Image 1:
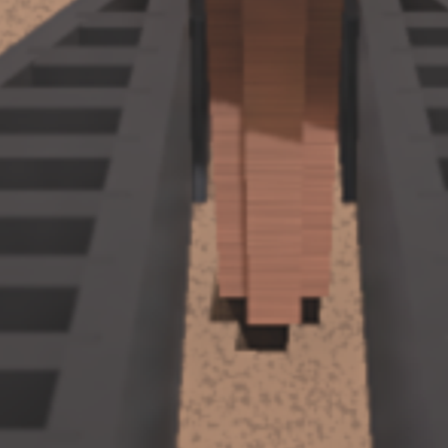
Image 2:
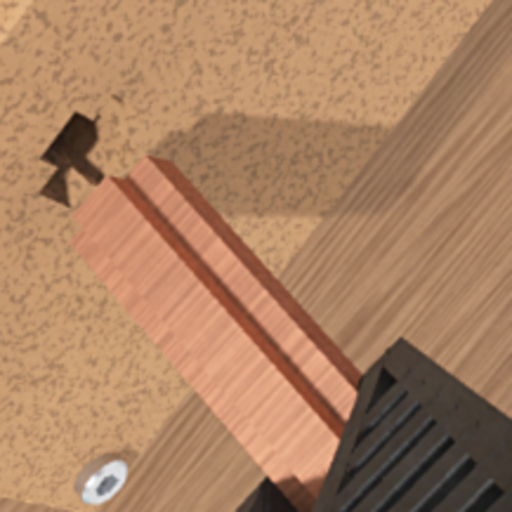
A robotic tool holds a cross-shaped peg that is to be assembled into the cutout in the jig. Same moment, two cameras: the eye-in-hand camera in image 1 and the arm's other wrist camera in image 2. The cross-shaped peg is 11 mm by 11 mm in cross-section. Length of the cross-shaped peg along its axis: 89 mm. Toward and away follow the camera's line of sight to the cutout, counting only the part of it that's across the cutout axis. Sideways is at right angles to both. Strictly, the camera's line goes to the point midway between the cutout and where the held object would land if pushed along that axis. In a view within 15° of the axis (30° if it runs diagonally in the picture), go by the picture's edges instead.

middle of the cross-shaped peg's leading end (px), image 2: (120, 201)
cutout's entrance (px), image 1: (266, 297)

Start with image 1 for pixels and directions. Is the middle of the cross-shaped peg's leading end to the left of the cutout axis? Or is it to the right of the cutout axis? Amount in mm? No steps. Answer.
1.6 mm right

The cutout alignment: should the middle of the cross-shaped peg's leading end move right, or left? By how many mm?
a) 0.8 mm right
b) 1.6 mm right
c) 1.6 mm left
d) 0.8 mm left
c
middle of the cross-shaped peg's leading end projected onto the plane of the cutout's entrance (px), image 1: (281, 294)
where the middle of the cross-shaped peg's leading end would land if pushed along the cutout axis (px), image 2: (83, 167)
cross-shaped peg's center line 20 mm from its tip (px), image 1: (274, 168)

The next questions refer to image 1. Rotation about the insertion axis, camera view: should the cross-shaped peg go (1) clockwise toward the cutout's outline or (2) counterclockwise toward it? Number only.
1
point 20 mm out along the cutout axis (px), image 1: (235, 220)
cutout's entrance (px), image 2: (91, 152)
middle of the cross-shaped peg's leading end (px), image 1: (274, 274)

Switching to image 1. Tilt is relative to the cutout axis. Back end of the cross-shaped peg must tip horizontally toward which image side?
Left

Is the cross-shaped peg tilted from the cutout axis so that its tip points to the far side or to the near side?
near side

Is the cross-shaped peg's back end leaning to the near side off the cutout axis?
no
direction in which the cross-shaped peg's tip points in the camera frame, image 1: [0.00, 0.67, 0.74]
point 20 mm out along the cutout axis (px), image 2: (229, 277)

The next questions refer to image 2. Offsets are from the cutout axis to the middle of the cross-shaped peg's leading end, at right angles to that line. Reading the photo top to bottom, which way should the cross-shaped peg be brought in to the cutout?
Toward the top

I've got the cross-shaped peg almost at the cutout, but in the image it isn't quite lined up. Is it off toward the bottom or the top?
bottom
